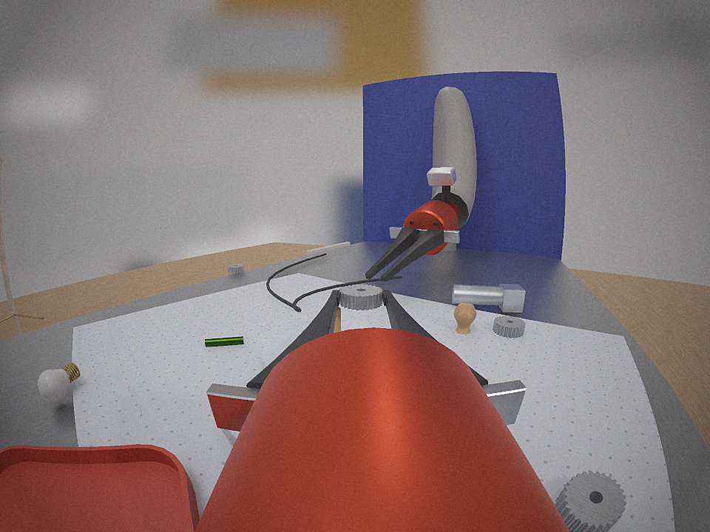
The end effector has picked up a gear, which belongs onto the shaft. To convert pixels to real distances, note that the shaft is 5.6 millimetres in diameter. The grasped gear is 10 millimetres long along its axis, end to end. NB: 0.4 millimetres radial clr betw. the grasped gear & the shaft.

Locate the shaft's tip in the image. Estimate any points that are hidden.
[336, 307]
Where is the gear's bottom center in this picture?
[361, 303]
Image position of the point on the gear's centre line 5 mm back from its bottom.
[361, 296]
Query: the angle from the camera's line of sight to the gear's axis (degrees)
71°
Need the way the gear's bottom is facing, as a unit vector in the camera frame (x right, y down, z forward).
[0.00, 0.98, 0.20]
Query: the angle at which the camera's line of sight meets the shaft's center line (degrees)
70°
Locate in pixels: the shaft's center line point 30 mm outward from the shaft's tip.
[336, 265]
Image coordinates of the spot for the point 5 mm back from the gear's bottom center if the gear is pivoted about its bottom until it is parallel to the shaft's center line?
[361, 296]
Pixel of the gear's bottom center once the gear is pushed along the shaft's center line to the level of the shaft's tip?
[361, 308]
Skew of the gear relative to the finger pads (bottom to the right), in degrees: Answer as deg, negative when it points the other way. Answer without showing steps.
0
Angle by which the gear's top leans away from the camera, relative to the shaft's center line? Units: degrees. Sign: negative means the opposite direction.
0
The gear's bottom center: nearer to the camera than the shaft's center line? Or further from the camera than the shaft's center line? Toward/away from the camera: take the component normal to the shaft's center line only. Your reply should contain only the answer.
nearer
